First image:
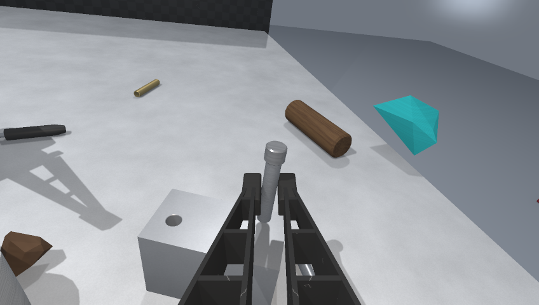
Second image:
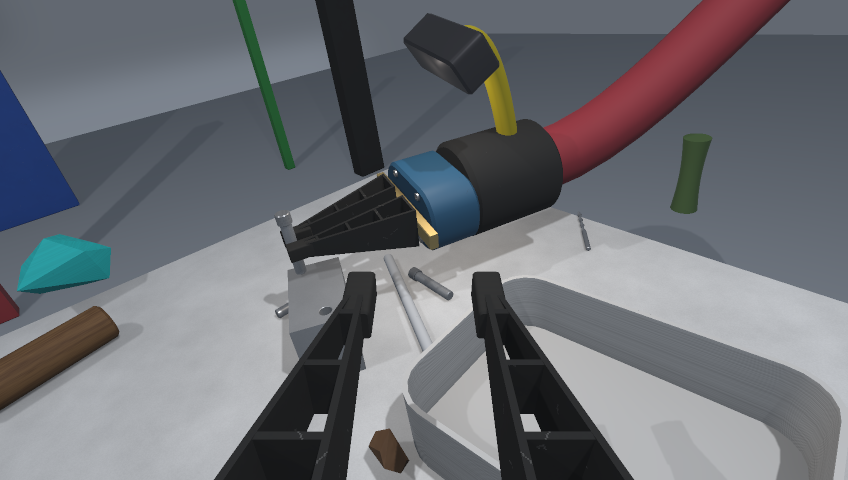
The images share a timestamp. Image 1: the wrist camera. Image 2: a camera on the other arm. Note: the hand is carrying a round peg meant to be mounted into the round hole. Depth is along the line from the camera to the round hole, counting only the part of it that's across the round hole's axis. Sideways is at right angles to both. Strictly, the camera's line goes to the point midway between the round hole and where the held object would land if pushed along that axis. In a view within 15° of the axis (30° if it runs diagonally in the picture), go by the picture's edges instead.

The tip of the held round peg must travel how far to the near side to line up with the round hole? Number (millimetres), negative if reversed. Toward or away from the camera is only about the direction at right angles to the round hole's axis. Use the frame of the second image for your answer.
+43.2
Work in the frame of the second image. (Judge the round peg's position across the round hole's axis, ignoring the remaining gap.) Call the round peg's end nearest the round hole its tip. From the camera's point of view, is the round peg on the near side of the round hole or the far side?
The far side.
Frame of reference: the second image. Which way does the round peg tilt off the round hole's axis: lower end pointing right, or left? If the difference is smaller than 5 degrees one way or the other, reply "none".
none
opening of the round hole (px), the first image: (173, 220)
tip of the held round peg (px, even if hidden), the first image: (263, 218)
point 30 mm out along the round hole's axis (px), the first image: (170, 171)
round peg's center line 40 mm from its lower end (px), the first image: (275, 152)
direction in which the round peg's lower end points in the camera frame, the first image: [-0.14, 0.83, 0.54]
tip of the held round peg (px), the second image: (301, 271)
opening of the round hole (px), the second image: (325, 310)
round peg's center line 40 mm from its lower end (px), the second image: (283, 217)
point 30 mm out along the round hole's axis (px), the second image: (311, 268)
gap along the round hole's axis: 3.3 mm
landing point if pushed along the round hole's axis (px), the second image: (302, 276)
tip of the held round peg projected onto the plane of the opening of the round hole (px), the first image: (262, 222)
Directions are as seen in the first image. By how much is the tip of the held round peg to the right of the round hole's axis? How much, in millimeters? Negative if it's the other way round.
+43.7
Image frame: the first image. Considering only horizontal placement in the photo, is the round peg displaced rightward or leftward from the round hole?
It's displaced rightward.
